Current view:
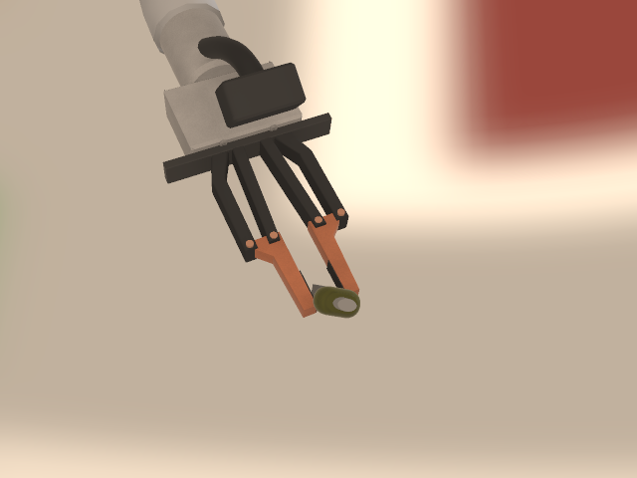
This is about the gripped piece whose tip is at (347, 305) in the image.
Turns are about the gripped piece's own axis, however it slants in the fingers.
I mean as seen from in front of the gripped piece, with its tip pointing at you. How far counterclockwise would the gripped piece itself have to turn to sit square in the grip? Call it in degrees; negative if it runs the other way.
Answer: 29
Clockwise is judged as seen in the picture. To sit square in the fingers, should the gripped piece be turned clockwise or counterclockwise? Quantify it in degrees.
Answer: 29° counterclockwise
